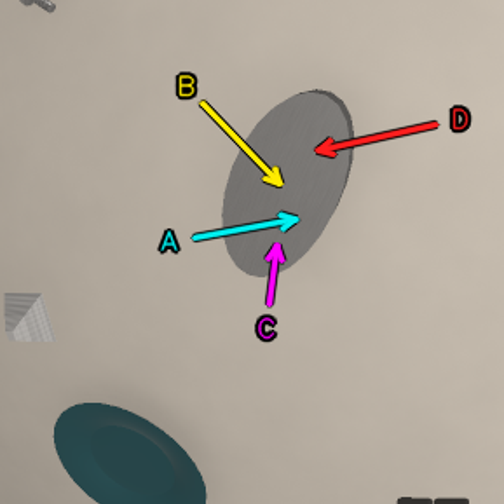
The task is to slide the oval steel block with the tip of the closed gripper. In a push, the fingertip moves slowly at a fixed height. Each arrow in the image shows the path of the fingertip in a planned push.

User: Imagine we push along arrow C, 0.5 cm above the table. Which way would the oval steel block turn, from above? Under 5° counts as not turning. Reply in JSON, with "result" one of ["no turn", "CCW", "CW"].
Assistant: {"result": "no turn"}
